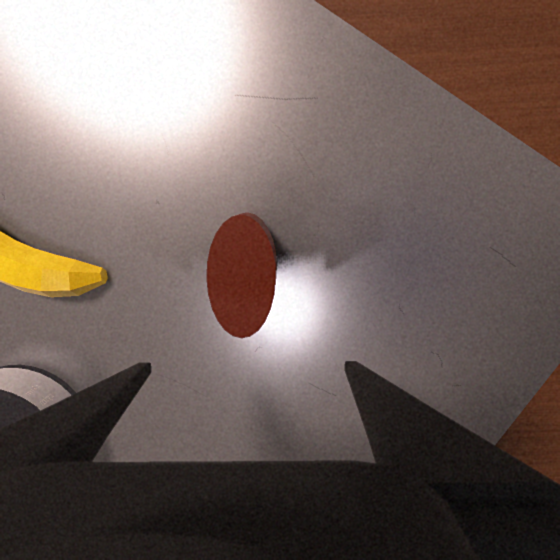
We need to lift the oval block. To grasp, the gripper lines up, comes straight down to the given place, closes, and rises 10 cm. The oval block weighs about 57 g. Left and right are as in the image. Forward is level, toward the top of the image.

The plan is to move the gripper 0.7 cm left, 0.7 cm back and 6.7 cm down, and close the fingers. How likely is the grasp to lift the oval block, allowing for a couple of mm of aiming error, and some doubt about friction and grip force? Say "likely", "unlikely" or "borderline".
unlikely

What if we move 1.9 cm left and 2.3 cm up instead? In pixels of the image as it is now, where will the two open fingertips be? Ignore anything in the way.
(69, 396) and (297, 394)

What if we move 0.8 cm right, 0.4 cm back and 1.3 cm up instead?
(163, 393) and (373, 392)

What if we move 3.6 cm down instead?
(175, 336) and (332, 334)

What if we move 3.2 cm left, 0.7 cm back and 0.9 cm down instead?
(83, 373) and (263, 372)
